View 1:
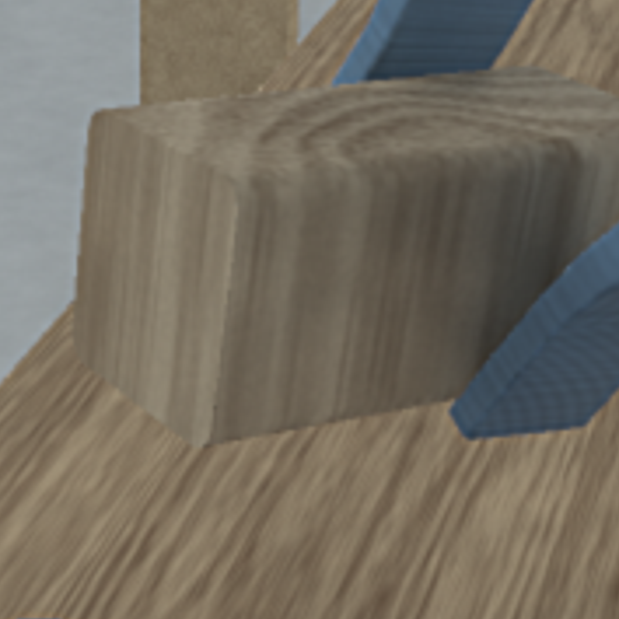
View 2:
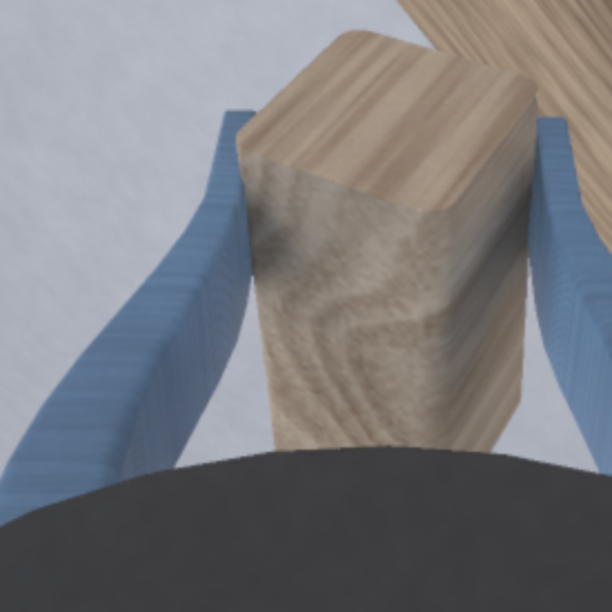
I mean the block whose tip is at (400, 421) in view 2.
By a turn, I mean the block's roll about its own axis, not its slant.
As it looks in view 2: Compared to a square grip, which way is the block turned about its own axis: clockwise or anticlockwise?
clockwise
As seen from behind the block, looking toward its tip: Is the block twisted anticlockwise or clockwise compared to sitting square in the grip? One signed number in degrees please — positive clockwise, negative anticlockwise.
28
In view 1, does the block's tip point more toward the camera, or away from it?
toward
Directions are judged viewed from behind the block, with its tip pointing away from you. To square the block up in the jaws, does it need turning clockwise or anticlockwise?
anticlockwise
